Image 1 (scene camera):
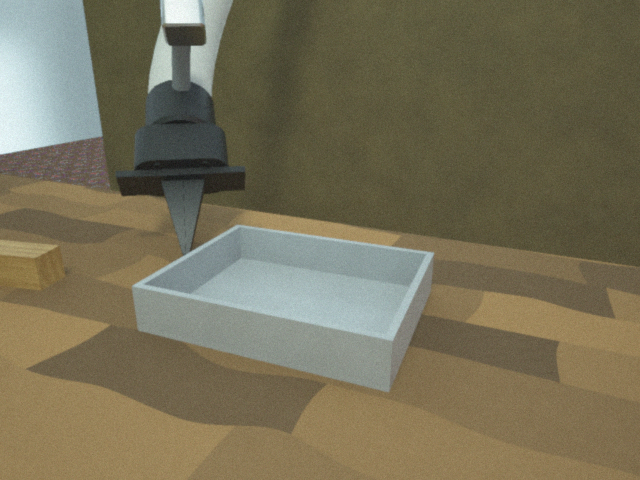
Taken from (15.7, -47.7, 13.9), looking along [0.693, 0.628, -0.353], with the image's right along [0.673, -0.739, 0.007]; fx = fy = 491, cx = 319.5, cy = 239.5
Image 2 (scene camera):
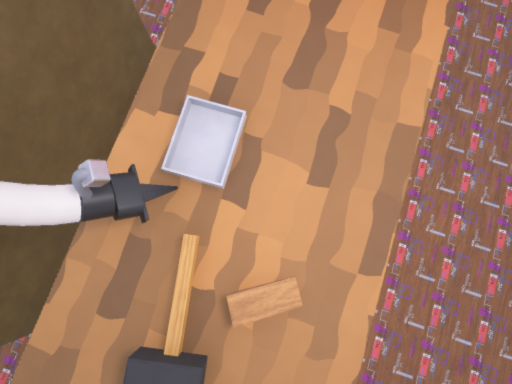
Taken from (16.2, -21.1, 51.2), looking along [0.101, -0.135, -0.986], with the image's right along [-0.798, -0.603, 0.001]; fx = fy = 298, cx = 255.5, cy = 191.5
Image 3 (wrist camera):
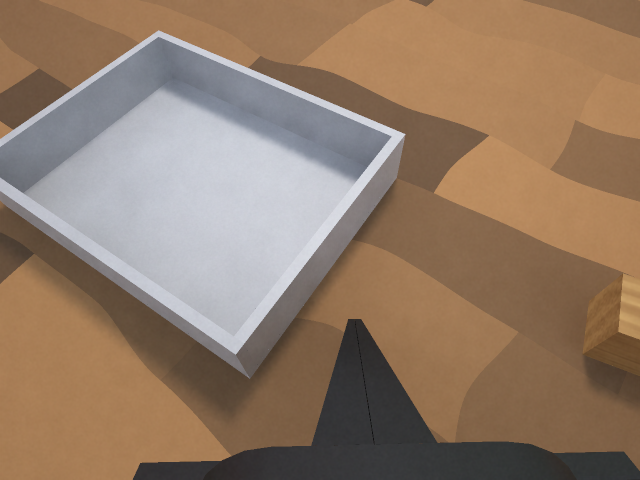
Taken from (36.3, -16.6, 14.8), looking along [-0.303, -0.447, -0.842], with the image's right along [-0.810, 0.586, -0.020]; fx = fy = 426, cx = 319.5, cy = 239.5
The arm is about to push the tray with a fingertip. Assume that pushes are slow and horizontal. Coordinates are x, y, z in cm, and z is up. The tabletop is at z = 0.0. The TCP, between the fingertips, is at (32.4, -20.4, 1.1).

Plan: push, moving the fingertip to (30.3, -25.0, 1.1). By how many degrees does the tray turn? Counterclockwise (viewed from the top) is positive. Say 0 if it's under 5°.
10
